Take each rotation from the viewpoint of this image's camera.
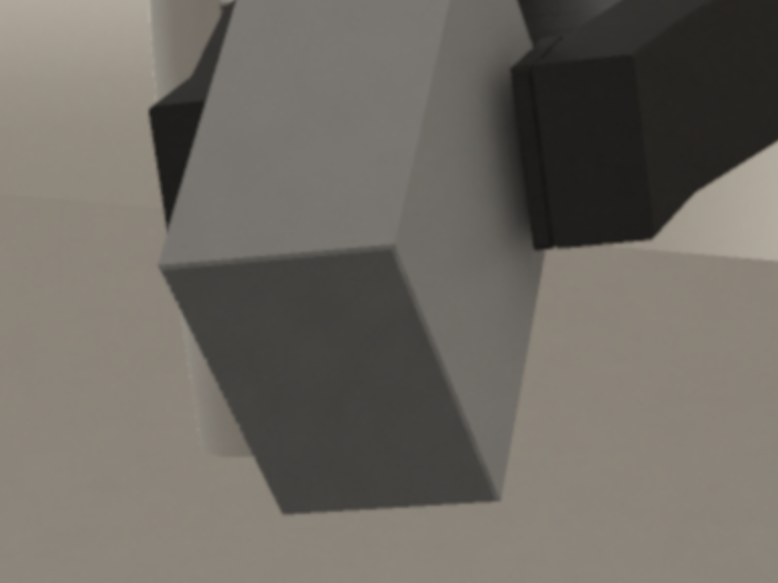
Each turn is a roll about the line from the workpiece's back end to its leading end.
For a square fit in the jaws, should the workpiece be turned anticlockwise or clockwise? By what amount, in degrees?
clockwise, 4 deg
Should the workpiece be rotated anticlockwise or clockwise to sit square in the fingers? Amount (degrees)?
clockwise, 4 deg
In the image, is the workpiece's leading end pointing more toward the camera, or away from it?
toward
